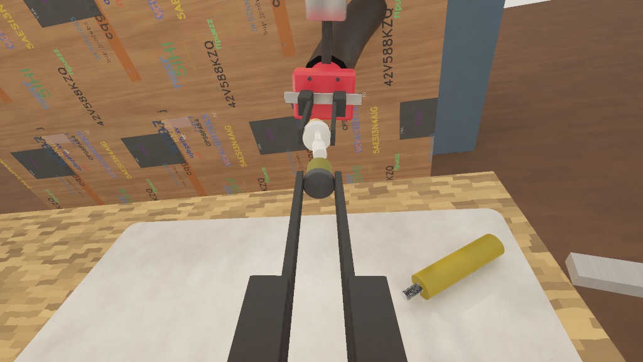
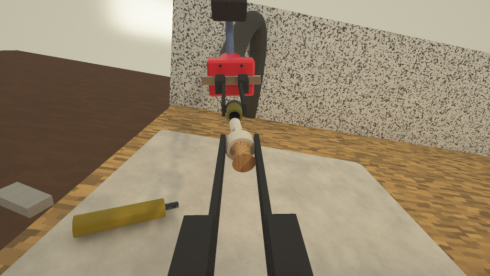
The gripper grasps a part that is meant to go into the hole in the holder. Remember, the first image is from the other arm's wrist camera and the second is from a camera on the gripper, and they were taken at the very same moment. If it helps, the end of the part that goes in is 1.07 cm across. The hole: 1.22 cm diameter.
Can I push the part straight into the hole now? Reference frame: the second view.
Not yet. Swing the part's rear end 5.0° to the left, pivoting on its tip. Move the part 1.5 mm away from the viewer. Then slide it straight in.
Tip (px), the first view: (320, 155)
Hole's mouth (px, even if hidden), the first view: (319, 168)
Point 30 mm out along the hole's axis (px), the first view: (320, 150)
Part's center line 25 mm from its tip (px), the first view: (318, 142)
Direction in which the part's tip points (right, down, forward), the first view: [0.07, 0.49, -0.87]
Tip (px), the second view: (234, 122)
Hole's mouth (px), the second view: (234, 116)
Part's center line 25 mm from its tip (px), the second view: (237, 135)
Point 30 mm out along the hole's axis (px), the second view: (235, 130)
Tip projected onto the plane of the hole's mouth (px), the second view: (234, 115)
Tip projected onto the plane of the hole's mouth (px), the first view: (319, 166)
